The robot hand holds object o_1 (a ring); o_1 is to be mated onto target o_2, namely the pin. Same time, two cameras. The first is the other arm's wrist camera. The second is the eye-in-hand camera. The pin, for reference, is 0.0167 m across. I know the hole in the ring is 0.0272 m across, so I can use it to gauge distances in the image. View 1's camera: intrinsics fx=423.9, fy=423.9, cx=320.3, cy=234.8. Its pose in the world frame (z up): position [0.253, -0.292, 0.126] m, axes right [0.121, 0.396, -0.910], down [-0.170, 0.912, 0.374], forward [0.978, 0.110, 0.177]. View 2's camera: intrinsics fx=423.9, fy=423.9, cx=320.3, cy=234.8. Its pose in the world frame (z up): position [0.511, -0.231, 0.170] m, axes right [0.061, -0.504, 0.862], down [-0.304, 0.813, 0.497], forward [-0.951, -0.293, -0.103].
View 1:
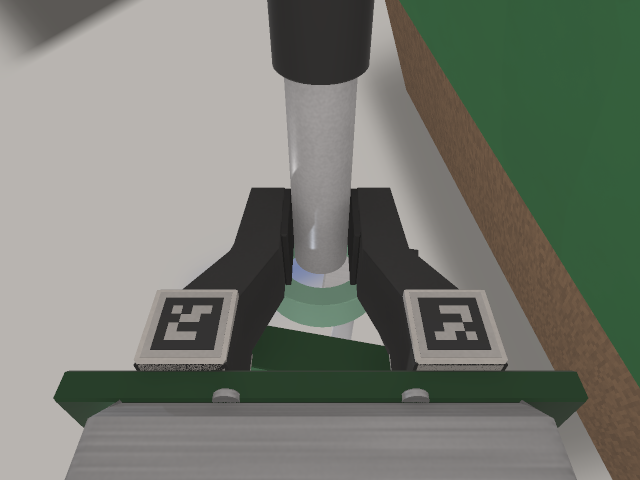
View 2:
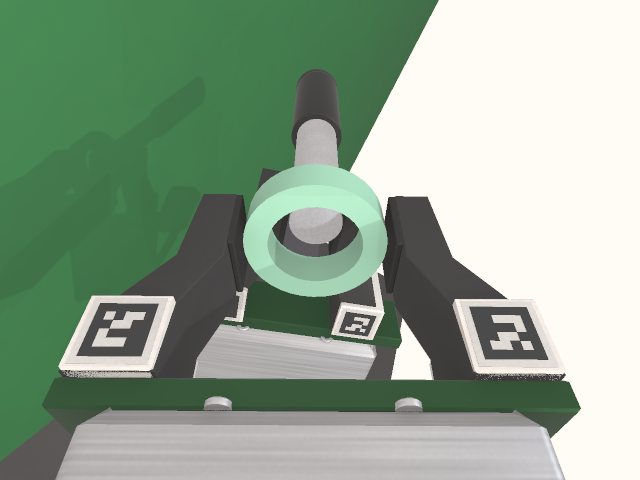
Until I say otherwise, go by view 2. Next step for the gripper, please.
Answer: It's lined up and straight, so push it straight on.
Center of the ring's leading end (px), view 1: (322, 255)
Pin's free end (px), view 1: (320, 254)
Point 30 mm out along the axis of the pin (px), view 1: (320, 309)
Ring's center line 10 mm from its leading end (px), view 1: (322, 275)
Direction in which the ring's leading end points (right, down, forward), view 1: [0.00, -0.72, -0.70]
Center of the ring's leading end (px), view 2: (315, 223)
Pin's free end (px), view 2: (315, 223)
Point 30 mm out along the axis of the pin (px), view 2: (315, 292)
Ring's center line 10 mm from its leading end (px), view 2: (315, 244)
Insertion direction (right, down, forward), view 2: [0.00, -0.62, 0.79]
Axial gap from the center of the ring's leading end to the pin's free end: 2.6 mm
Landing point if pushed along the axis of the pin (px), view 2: (315, 218)
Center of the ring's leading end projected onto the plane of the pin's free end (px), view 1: (322, 250)
